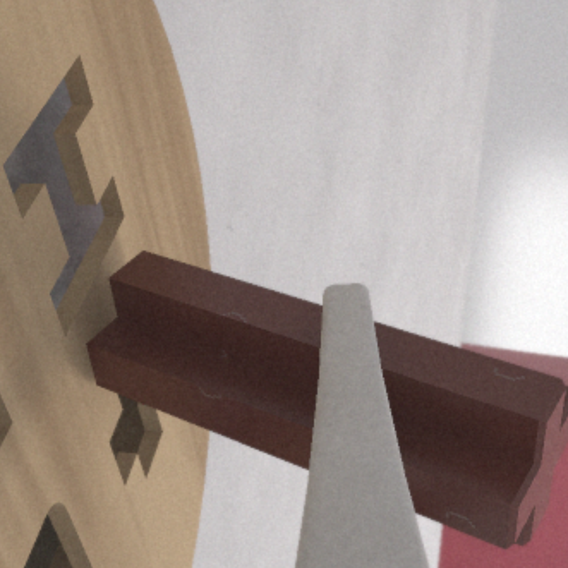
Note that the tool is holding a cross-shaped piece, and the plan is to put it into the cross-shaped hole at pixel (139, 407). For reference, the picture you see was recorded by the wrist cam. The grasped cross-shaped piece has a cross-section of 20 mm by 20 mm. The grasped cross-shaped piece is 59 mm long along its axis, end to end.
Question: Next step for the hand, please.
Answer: Swing the cross-shaped piece's rear end 15.0 degrees toward the top of the picture and 15.3 degrees further from the camera, pivoting on its tip. Turn it 5.0 degrees anticlockwise, as seen from its rear end. Move the cross-shaped piece 12.3 mm toward the bottom of the picture and 13.5 mm further from the camera. Then guide it straight in.

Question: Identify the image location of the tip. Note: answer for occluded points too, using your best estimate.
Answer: [134, 322]

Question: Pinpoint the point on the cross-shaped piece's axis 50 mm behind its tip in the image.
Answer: [473, 441]

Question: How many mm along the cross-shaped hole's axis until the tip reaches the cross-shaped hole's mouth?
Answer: 3.6 mm

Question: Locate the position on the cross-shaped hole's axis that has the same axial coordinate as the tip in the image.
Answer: [161, 408]

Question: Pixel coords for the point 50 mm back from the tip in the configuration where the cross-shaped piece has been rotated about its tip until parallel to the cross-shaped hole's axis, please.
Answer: [504, 335]

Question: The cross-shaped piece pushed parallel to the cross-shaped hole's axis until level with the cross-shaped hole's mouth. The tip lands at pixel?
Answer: [110, 321]
